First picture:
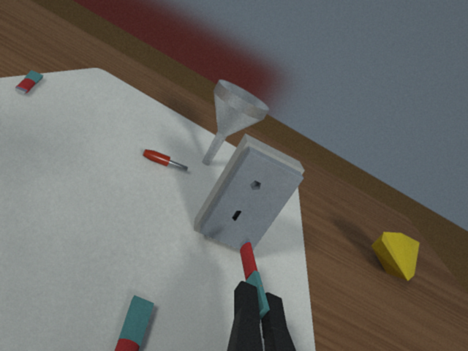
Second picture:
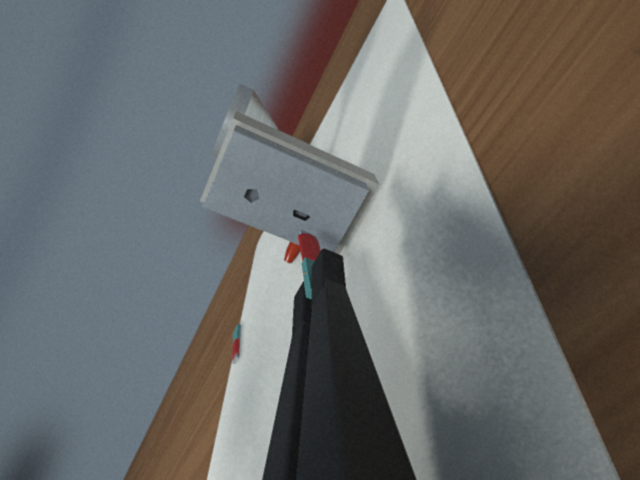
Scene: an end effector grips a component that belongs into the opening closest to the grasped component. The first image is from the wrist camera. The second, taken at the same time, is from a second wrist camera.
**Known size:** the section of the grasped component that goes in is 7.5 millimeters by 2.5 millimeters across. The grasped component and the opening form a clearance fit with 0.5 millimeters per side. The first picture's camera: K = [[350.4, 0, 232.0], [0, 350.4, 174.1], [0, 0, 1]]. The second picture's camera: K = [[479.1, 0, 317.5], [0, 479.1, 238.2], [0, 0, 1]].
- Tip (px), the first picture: (244, 242)
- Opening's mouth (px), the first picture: (236, 215)
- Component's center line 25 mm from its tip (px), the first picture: (251, 273)
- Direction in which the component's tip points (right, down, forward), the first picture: [-0.12, -0.49, 0.86]
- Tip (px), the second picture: (307, 235)
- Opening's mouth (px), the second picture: (300, 215)
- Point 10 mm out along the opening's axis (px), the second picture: (301, 225)
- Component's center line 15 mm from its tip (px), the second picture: (310, 250)
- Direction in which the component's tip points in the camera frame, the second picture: [-0.12, -0.40, 0.91]
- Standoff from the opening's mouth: 25.3 mm
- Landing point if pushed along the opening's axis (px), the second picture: (304, 209)
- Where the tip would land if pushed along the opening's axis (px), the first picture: (240, 217)

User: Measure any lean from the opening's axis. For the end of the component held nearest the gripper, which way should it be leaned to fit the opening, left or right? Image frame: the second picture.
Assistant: left

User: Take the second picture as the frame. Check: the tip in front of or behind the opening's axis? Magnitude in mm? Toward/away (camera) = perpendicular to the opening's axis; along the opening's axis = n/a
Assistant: In front, 2.7 mm

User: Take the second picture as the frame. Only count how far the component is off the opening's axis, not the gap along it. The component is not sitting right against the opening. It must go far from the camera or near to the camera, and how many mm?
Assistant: Far from the camera, by 2.7 mm.

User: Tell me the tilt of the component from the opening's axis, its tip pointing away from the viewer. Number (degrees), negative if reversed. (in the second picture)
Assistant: 3

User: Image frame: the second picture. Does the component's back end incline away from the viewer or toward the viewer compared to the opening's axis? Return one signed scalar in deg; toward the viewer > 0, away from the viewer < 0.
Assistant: 3

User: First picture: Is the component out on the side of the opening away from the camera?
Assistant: Yes

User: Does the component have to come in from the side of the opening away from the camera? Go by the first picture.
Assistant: Yes

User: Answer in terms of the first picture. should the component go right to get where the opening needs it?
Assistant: no

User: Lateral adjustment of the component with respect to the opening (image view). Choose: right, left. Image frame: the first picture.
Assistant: Left
